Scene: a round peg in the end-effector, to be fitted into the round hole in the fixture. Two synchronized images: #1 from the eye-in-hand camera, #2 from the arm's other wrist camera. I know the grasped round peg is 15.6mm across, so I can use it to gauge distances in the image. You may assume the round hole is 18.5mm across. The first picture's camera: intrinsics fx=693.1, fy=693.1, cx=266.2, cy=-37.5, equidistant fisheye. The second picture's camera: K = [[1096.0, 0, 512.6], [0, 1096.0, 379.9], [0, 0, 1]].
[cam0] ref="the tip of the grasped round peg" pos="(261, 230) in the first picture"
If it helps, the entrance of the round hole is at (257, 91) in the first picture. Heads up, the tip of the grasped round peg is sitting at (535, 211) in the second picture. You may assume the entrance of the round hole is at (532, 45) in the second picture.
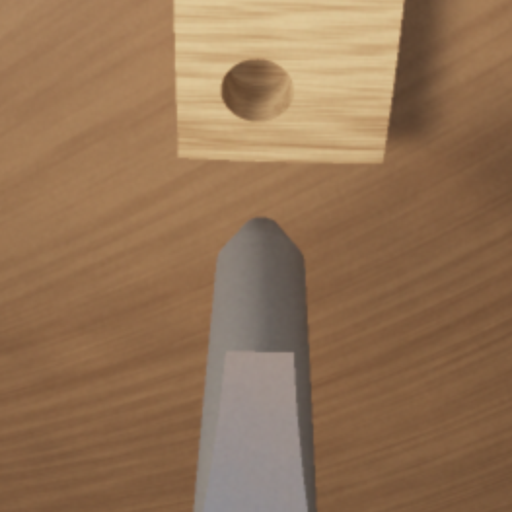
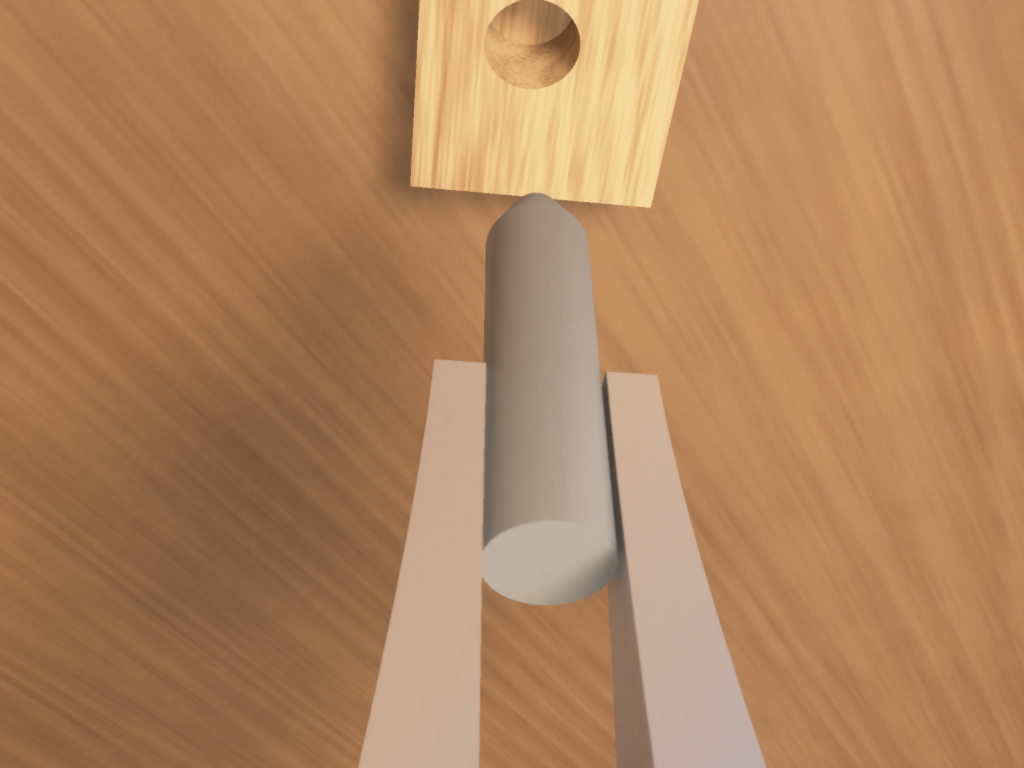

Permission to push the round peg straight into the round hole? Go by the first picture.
No. Shift the round peg 1.9 mm to the left. Then guide it straight in.
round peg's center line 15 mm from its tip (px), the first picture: (260, 287)
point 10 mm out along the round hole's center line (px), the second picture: (533, 70)
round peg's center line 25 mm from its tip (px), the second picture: (539, 313)
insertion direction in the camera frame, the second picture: [0.00, -0.69, 0.73]
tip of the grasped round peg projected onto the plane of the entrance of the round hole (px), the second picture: (530, 54)
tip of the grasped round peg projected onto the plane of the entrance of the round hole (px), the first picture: (264, 91)
